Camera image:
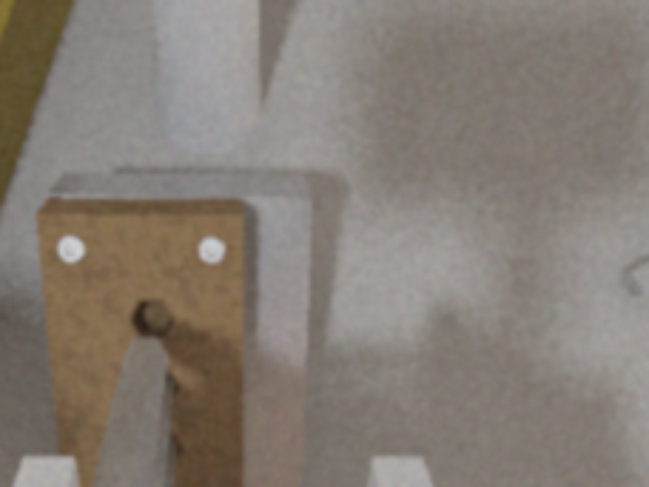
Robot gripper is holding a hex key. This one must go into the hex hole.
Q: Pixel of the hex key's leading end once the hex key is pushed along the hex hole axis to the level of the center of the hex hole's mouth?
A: [152, 322]

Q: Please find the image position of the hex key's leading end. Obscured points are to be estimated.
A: [146, 355]

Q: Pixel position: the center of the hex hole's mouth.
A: [152, 321]

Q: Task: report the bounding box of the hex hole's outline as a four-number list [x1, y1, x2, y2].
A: [131, 302, 172, 340]

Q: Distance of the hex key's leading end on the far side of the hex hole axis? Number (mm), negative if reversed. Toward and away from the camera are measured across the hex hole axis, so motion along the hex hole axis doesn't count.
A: 0

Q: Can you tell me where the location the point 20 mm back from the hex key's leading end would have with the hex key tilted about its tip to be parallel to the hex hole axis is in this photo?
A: [138, 399]

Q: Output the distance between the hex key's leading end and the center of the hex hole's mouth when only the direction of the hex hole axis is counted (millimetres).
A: 18

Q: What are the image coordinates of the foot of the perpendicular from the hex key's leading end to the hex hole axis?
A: [146, 354]
